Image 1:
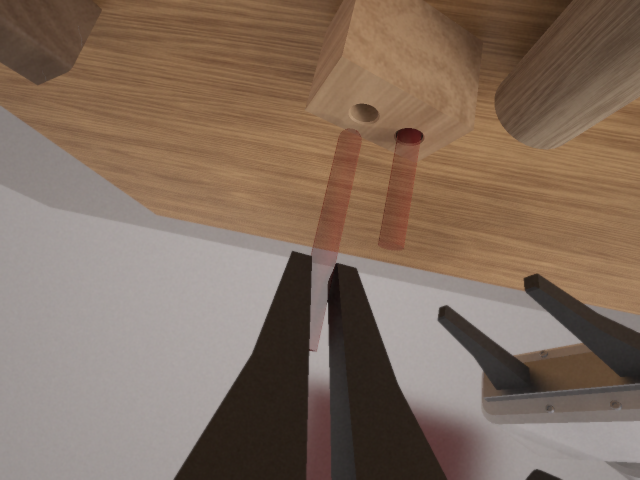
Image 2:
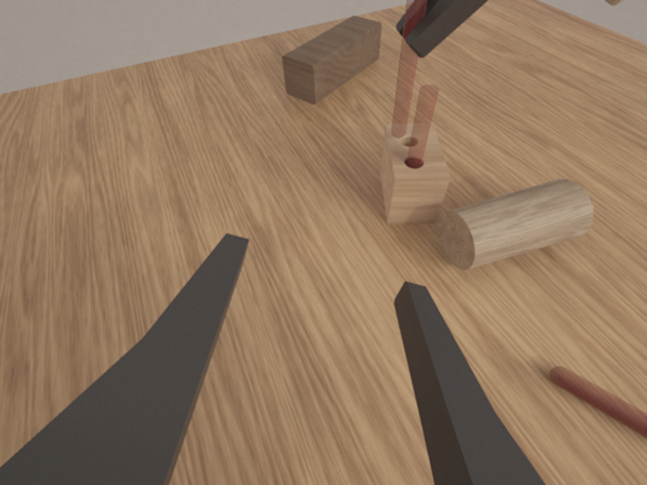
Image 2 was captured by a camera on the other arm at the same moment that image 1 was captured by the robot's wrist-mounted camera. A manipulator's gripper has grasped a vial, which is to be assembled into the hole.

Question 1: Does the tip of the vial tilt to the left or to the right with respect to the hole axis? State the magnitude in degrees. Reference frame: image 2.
Right, 1°
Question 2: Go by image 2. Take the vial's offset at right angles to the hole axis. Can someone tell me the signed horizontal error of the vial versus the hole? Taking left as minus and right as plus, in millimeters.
-7 mm
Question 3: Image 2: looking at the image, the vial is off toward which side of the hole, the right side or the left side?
the left side
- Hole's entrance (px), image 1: (363, 114)
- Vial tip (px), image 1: (352, 130)
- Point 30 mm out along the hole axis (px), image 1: (346, 194)
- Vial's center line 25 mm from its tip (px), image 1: (337, 194)
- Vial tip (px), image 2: (397, 136)
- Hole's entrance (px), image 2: (408, 140)
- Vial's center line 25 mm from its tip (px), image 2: (403, 95)
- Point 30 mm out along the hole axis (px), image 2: (418, 91)
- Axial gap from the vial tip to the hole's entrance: 3 mm
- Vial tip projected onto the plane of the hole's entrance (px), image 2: (397, 141)
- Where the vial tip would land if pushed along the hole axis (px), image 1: (353, 123)
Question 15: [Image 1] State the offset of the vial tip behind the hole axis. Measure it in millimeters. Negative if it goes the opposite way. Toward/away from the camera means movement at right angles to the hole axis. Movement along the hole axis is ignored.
+6
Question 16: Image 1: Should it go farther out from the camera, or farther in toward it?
Farther in toward the camera, 6 mm.
